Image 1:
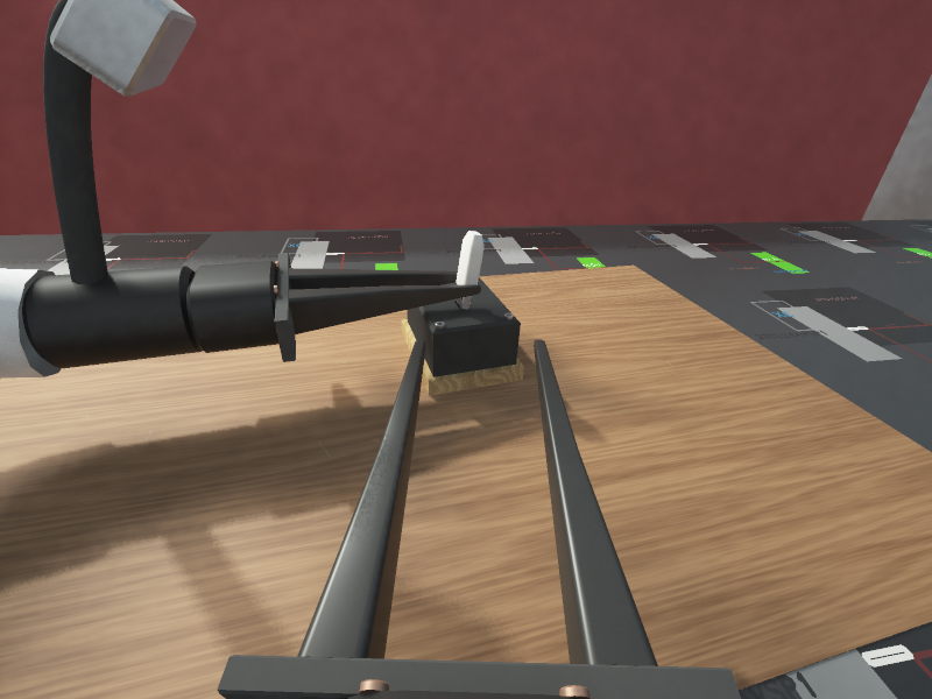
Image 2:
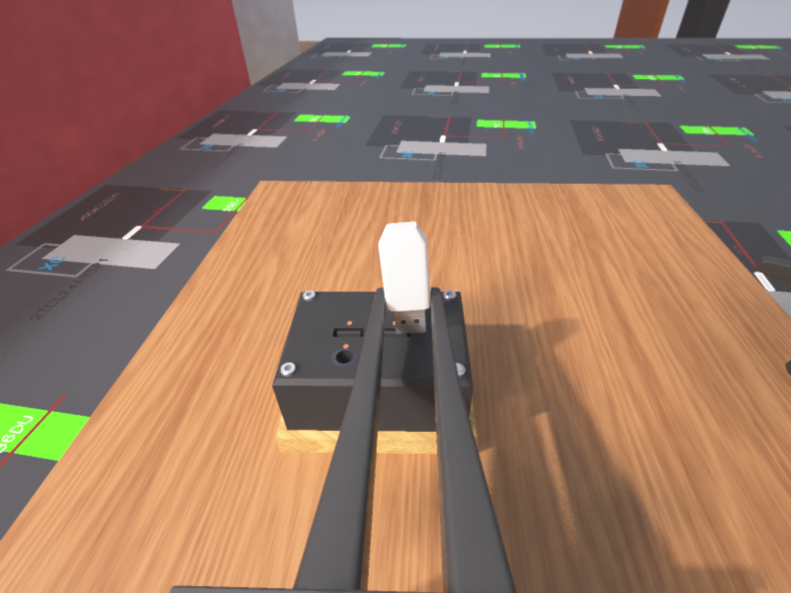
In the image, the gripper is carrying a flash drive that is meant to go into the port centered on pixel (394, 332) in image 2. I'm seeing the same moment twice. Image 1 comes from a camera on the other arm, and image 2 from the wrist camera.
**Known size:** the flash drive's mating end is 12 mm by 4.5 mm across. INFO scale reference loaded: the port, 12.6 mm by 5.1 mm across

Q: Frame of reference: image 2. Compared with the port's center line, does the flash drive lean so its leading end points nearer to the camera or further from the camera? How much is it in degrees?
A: Nearer, 10 degrees

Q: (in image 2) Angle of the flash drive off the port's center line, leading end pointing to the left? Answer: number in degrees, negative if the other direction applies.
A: -4

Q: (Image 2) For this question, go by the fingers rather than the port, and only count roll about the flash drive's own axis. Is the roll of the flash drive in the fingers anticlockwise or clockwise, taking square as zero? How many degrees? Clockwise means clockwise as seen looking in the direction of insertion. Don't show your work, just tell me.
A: 0 degrees

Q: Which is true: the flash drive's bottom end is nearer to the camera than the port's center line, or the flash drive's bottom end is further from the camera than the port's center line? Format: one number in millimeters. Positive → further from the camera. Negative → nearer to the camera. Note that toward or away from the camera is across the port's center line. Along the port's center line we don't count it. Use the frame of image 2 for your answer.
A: -1.4

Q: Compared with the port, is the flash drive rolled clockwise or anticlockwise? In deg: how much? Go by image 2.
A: 0 degrees
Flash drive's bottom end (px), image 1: (462, 305)
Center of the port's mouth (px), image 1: (461, 304)
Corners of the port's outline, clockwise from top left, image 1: (454, 301), (461, 300), (468, 308), (460, 309)
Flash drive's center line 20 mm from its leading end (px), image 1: (468, 274)
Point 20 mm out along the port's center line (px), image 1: (461, 275)
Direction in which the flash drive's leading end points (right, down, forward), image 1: [-0.16, 0.90, 0.40]
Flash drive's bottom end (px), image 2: (411, 330)
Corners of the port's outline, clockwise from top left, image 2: (379, 328), (410, 328), (410, 337), (379, 337)
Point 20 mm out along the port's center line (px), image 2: (393, 295)
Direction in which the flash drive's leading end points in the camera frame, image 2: [0.10, 0.86, 0.51]
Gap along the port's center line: 2.5 mm
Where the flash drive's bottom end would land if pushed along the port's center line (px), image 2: (411, 334)
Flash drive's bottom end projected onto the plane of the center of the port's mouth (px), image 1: (462, 309)

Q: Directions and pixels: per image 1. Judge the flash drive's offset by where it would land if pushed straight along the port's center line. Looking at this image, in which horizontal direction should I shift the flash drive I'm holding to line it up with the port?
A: To the left.

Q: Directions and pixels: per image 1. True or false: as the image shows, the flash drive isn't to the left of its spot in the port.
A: True

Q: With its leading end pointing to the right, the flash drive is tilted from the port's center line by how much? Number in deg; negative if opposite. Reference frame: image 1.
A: -8

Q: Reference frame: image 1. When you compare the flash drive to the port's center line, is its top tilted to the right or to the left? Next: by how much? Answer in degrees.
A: Right, 8 degrees
